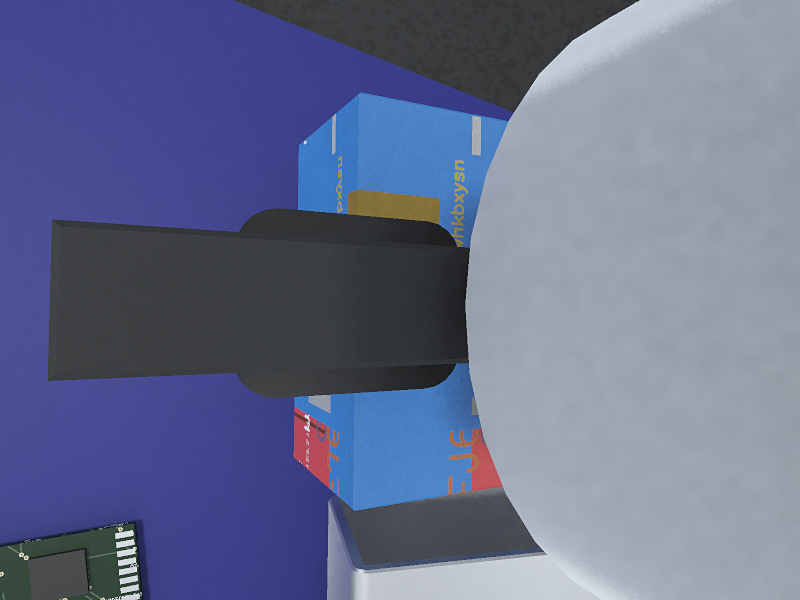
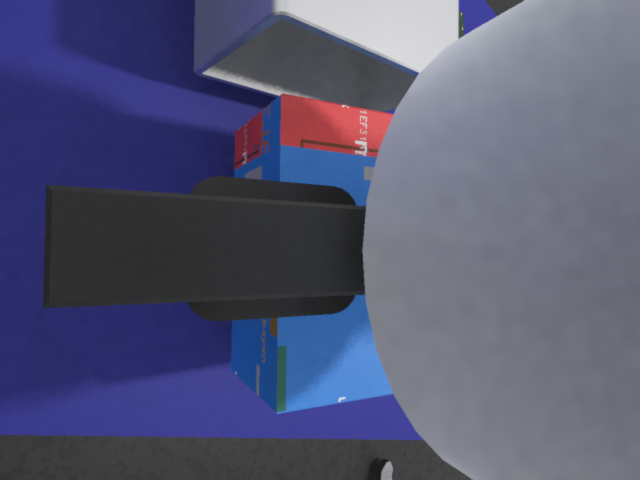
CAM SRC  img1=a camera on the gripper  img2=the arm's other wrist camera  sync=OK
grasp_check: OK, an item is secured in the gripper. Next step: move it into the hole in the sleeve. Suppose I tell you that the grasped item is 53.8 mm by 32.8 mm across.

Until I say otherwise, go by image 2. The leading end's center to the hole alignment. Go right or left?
Left
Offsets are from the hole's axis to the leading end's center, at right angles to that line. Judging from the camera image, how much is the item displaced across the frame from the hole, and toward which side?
6 mm toward the right
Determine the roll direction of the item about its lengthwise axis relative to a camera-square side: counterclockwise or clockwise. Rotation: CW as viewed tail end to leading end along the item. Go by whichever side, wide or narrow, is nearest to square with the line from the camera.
Clockwise
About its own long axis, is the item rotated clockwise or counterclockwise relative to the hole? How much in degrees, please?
Counterclockwise, 13 degrees
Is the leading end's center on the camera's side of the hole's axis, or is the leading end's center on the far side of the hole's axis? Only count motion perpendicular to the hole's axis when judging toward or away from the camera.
Far side
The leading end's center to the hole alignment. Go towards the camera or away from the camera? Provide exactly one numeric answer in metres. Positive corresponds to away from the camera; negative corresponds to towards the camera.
-0.005
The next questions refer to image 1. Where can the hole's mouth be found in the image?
(483, 514)
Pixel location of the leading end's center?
(448, 464)
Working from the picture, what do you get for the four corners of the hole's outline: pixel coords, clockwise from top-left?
(338, 497), (562, 481), (653, 535), (364, 565)
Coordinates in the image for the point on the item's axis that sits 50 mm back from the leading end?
(451, 214)
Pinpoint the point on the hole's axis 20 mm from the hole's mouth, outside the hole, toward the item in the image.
(484, 415)
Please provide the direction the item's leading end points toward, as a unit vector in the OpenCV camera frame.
[-0.01, 1.00, -0.02]
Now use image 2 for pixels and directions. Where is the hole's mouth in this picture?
(331, 82)
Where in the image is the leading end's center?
(352, 129)
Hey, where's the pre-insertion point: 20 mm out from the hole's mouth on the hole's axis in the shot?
(330, 161)
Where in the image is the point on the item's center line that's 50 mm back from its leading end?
(350, 319)
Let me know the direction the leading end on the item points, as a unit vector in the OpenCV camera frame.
[0.01, -1.00, 0.02]
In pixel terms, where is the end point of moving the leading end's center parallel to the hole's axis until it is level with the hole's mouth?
(353, 89)
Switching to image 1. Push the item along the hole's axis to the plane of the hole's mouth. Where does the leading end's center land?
(448, 518)
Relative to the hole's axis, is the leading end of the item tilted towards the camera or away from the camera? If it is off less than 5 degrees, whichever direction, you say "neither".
neither
